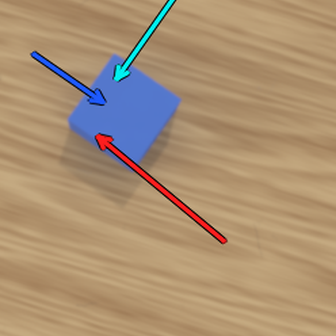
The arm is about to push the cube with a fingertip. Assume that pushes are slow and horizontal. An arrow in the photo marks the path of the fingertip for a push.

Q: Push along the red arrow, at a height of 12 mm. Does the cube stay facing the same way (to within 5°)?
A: No.
